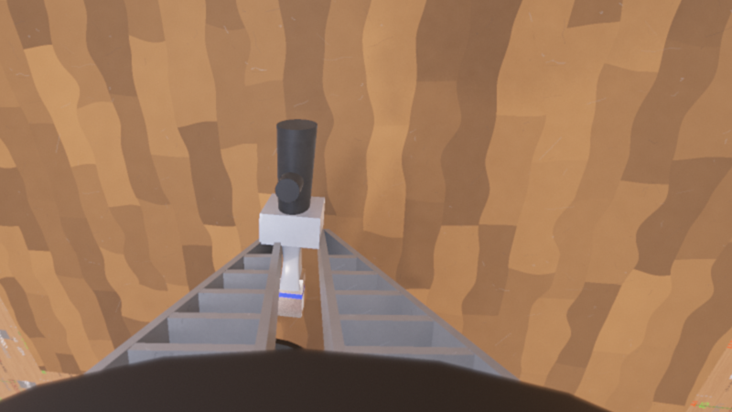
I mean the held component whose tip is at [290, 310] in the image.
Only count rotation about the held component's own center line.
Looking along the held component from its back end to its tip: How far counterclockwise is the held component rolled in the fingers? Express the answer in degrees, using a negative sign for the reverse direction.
-7
